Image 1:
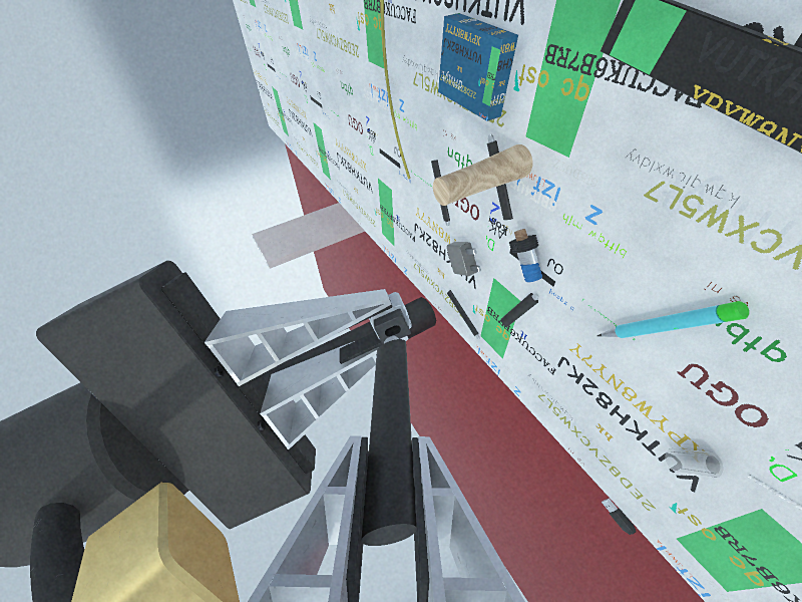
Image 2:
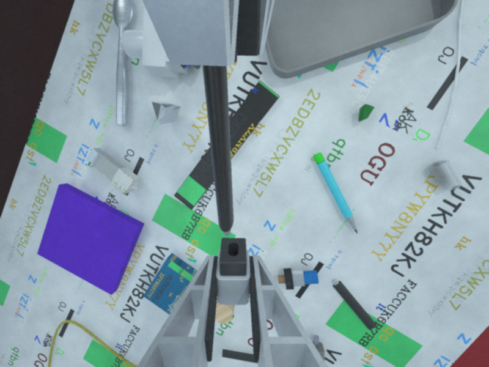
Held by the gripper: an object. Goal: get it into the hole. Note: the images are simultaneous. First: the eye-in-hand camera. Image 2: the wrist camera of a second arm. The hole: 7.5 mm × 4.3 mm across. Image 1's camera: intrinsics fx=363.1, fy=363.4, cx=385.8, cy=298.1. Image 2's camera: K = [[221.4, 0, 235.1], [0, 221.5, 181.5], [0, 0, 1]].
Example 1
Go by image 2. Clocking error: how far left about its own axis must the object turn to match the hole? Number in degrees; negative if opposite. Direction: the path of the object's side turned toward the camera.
1
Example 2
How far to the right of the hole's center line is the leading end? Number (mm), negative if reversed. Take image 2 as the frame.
-2
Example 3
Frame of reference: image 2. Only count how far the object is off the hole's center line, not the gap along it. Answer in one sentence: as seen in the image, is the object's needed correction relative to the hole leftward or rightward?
Its needed correction is rightward.
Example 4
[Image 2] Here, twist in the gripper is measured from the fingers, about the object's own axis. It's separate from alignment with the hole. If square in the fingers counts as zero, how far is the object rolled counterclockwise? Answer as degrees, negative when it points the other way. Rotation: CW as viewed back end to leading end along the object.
25
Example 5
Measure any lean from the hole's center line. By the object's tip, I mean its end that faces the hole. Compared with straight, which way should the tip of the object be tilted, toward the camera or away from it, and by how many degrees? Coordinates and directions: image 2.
Toward the camera, 7°
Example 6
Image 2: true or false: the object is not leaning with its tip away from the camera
false
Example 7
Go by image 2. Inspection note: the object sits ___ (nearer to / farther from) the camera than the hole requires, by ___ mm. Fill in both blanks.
Nearer to, 1 mm
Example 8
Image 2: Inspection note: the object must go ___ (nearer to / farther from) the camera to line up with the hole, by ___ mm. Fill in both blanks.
Farther from, 1 mm
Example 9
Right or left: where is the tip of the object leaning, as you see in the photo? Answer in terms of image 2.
right
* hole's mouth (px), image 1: x=392, y=331
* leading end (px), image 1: x=391, y=338
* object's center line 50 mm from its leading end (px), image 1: x=390, y=427
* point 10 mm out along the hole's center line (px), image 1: x=395, y=342
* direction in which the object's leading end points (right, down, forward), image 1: [0.02, -0.41, 0.91]
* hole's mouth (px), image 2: x=233, y=249
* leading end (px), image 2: x=227, y=231
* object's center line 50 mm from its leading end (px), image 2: x=216, y=93
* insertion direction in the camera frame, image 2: [0.00, 0.88, 0.48]
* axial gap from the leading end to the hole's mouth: 10 mm
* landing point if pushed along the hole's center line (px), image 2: x=227, y=250
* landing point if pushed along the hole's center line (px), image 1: x=388, y=327
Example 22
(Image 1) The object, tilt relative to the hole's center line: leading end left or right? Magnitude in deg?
right, 7°
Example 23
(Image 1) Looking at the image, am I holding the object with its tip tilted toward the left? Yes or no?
No
